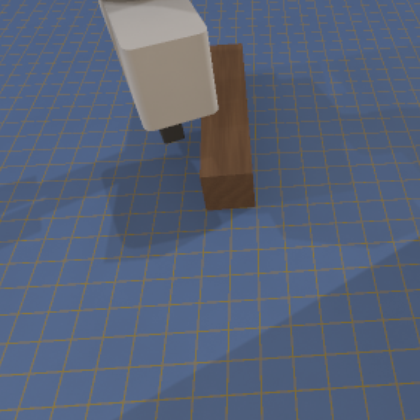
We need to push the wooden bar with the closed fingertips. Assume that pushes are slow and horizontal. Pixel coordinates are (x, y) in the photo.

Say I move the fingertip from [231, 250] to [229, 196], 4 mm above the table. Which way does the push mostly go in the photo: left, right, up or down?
up

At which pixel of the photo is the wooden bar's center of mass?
[226, 117]

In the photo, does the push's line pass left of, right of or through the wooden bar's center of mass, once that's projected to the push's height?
Through it

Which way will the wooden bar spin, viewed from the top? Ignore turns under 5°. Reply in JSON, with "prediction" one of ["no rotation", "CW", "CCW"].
{"prediction": "no rotation"}
